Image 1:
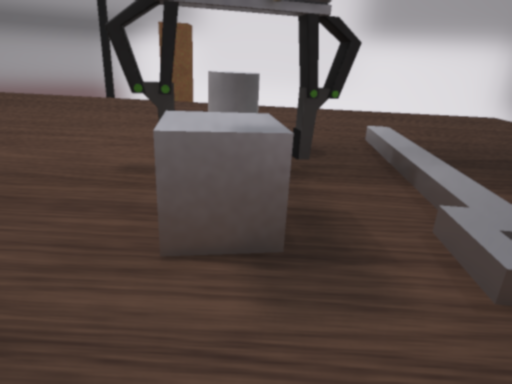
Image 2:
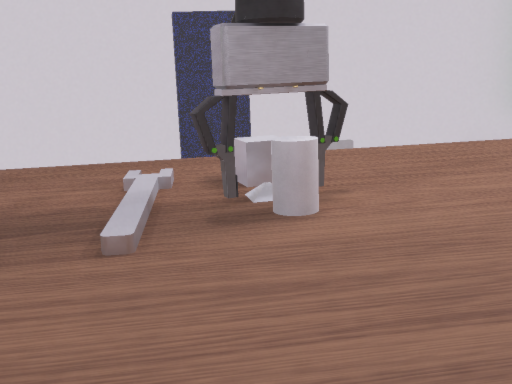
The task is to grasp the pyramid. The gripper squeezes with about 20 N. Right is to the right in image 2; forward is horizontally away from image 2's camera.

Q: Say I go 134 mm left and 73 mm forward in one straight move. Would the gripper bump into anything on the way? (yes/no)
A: yes
